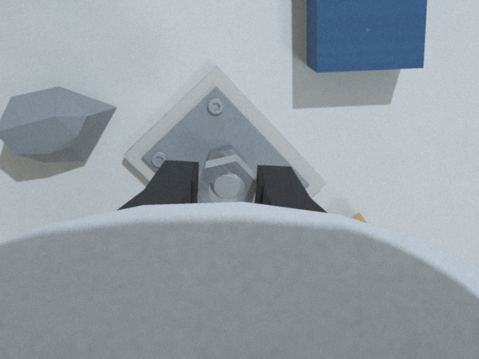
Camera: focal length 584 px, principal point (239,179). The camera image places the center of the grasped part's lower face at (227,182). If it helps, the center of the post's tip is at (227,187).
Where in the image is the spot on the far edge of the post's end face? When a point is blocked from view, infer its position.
(228,199)
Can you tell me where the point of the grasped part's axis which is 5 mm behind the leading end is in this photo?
(227,187)
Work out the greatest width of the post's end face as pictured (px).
26 px
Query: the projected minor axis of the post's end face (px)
24 px
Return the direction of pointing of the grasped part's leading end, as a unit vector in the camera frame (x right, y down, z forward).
[-0.01, -0.29, 0.96]
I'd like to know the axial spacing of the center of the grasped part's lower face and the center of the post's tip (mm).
37 mm
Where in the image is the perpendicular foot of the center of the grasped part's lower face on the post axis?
(230,223)
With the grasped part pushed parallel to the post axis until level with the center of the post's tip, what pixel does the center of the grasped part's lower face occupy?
(224,151)
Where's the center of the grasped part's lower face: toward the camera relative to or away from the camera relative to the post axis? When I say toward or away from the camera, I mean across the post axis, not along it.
Toward
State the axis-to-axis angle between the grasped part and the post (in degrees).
2°
